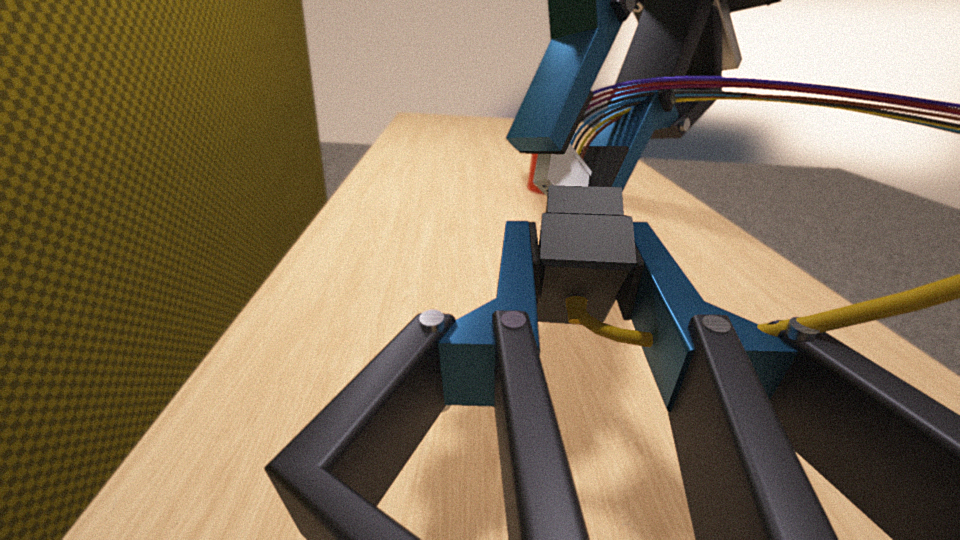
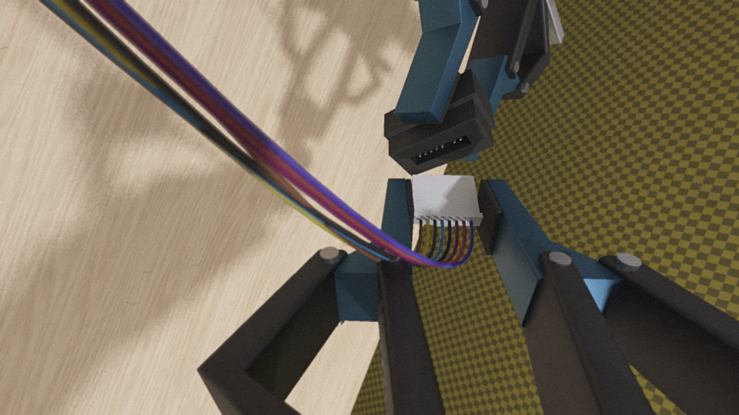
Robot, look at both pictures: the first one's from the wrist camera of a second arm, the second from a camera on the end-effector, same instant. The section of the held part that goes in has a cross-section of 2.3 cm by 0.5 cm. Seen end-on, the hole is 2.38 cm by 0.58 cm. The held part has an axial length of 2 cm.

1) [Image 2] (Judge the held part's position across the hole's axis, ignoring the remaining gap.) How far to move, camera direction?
4.9 mm toward the camera.
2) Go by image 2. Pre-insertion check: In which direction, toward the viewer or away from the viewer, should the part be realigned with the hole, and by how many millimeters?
Toward the viewer, 4.9 mm
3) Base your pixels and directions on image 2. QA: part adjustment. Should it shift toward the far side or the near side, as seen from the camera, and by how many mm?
Near side, 4.9 mm
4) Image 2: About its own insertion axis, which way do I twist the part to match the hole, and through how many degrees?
Counterclockwise, through 35 degrees.
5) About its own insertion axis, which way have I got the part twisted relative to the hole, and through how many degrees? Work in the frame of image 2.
Clockwise, through 35 degrees.
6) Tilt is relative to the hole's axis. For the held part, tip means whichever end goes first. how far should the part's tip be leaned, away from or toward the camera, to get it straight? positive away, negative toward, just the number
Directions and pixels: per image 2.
-7°
